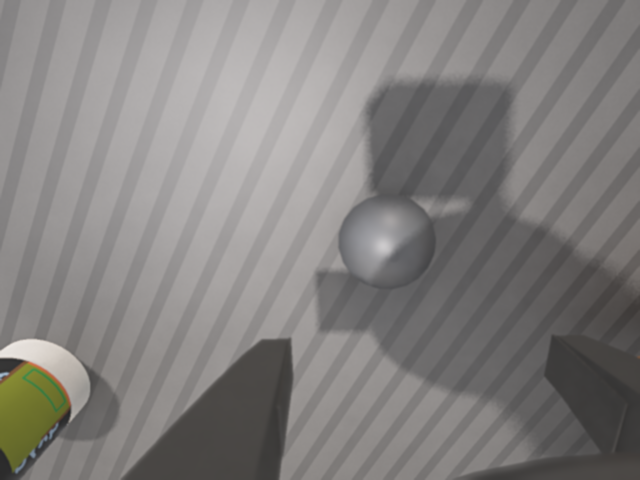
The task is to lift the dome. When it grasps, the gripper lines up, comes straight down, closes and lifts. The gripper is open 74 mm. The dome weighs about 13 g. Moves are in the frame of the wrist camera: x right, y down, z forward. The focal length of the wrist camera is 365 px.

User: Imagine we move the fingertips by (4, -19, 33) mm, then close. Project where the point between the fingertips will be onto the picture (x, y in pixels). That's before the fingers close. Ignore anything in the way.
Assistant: (406, 280)

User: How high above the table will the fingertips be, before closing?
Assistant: 30 mm

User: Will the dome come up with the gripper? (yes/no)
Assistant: no

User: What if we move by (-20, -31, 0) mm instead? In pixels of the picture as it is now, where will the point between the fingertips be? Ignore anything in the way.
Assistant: (348, 250)

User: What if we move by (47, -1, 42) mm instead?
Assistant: (506, 321)

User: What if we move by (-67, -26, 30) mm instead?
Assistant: (218, 260)
